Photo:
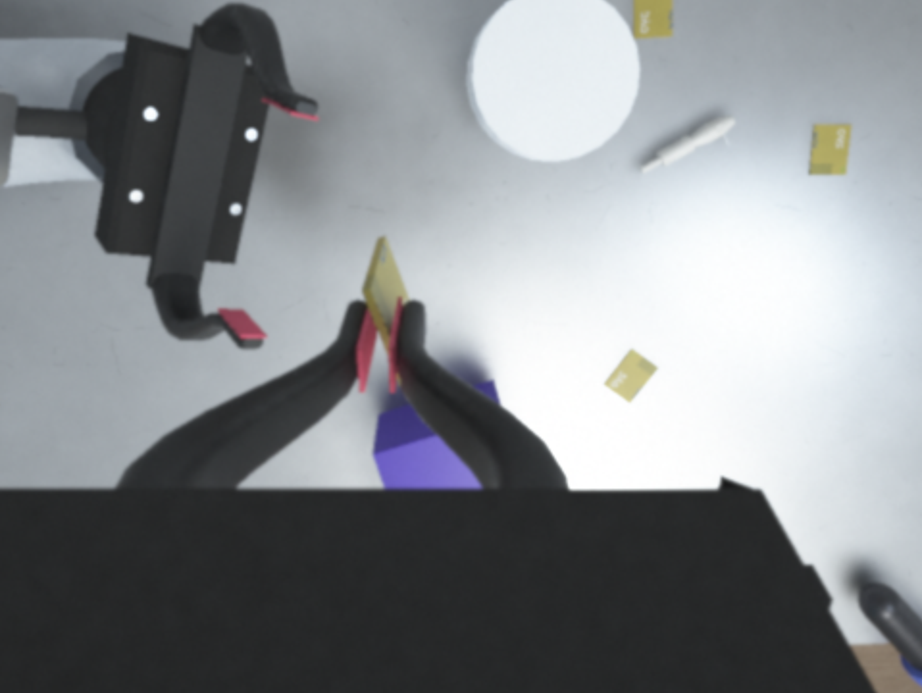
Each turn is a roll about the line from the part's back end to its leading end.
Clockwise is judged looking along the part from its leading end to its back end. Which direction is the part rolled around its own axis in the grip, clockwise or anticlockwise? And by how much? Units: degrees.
17 degrees clockwise
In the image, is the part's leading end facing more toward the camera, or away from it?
away
